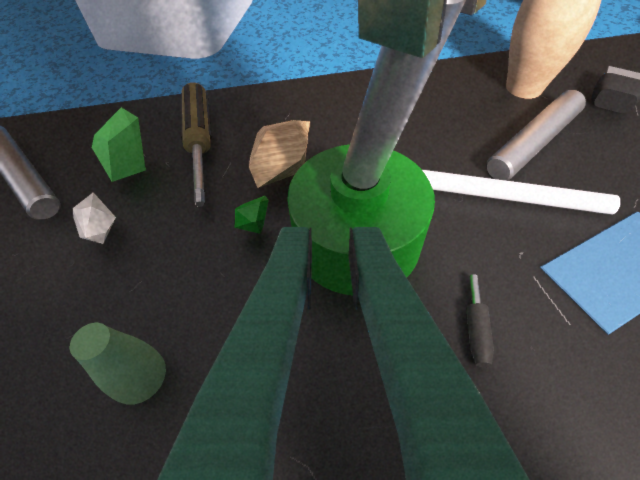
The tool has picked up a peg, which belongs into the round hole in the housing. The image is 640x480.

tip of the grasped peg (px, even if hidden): (360, 173)
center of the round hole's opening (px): (360, 176)
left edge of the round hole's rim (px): (341, 175)
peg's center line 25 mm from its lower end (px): (374, 139)
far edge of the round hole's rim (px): (361, 162)
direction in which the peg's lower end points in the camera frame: [-0.13, 0.41, 0.90]
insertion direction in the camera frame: [0.03, 0.57, 0.82]
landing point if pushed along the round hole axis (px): (360, 176)
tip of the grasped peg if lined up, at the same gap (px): (360, 173)

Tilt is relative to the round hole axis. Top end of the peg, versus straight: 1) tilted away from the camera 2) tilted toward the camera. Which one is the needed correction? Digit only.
1

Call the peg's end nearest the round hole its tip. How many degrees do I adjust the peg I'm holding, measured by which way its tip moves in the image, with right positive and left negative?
10°

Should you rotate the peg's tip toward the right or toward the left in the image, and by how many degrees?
Toward the right, 10°
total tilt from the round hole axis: 14°
